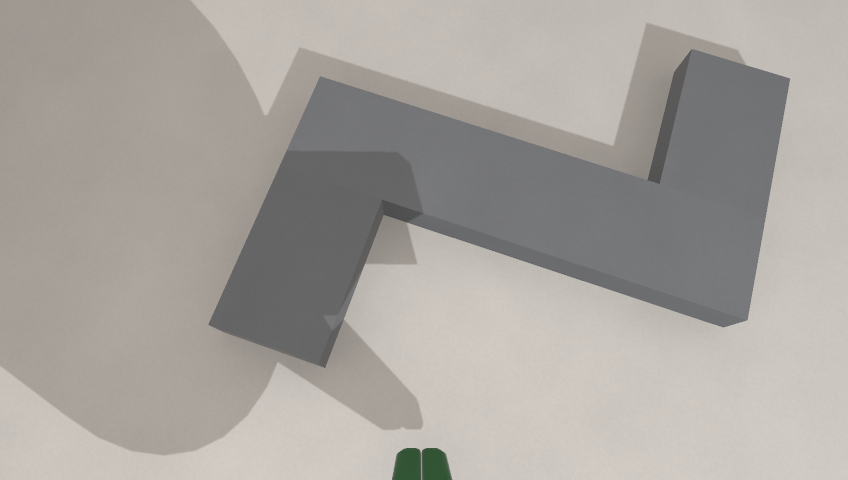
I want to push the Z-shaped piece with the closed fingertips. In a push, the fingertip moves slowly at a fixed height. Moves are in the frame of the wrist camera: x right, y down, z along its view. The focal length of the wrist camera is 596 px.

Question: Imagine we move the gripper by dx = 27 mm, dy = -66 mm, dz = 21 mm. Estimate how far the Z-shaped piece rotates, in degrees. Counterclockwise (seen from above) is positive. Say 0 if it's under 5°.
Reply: 0

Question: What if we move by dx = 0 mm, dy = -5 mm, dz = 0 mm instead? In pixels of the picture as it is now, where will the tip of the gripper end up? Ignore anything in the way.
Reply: (421, 436)
